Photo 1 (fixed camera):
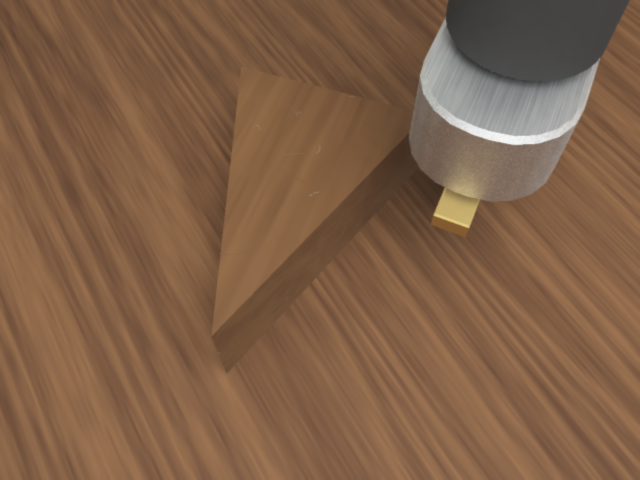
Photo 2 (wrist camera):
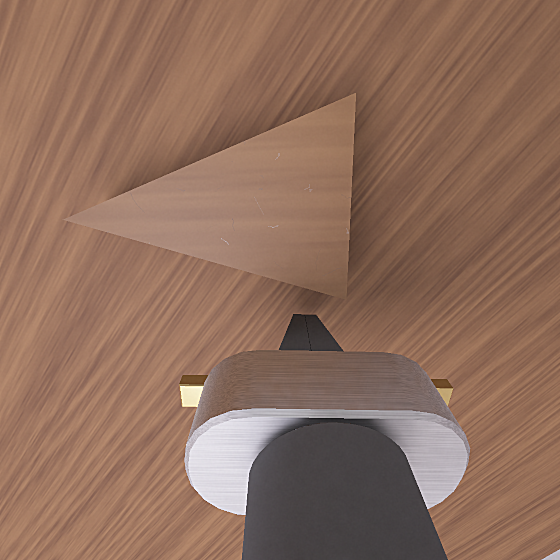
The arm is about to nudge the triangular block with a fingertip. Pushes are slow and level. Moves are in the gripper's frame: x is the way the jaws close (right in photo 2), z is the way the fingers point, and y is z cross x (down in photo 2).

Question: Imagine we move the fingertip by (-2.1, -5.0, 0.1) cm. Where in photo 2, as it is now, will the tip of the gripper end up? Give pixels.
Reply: (265, 223)

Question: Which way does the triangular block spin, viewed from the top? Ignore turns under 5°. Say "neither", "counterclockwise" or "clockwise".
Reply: counterclockwise

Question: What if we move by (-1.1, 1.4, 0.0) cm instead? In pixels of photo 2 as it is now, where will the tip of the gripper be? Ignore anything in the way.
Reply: (283, 339)
